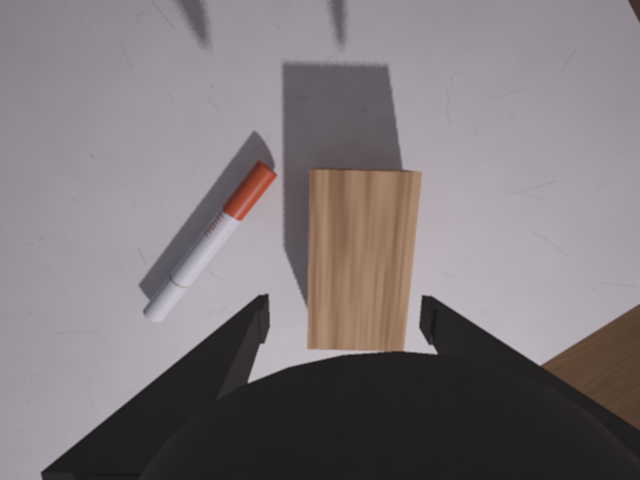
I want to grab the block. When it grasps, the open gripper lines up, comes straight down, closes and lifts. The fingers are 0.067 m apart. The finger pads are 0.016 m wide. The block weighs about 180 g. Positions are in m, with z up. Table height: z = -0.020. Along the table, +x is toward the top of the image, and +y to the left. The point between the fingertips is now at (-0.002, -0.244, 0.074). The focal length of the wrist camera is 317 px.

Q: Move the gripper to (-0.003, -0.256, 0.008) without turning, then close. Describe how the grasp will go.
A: It's held firmly, and lifts cleanly.

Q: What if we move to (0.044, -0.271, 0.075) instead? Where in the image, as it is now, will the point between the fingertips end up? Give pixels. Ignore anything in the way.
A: (413, 207)

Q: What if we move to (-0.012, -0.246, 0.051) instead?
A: (345, 307)

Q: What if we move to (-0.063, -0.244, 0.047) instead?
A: (339, 385)

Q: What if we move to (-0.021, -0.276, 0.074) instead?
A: (413, 347)
